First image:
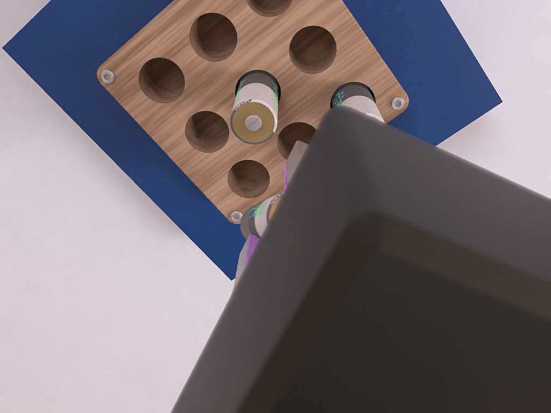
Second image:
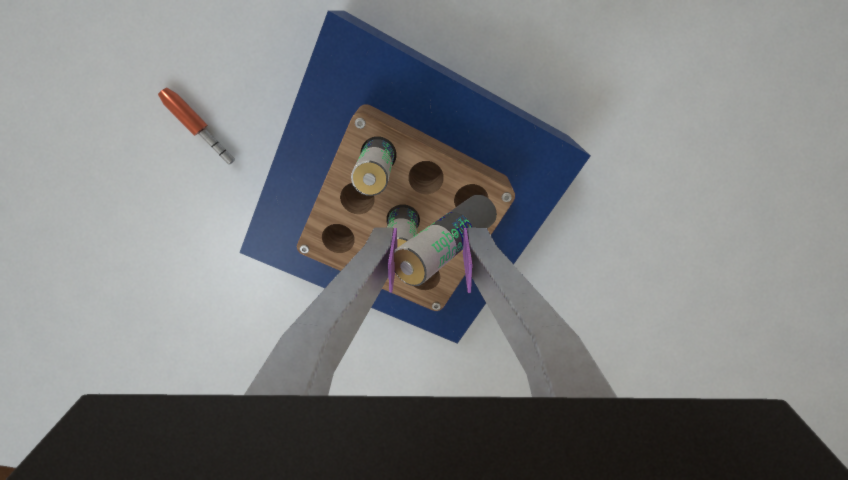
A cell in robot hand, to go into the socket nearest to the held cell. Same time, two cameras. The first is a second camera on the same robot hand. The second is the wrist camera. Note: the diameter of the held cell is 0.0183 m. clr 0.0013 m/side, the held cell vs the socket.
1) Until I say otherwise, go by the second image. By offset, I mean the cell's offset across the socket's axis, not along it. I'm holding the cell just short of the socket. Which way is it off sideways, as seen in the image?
Right.
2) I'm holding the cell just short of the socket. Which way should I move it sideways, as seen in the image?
Left.
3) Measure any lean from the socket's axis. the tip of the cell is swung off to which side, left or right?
right
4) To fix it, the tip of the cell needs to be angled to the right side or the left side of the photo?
It needs to be angled to the left side.
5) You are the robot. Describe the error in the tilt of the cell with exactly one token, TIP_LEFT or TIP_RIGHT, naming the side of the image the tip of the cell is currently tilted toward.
TIP_RIGHT
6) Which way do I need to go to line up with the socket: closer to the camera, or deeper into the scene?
Deeper into the scene.
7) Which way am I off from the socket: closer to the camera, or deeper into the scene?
Closer to the camera.
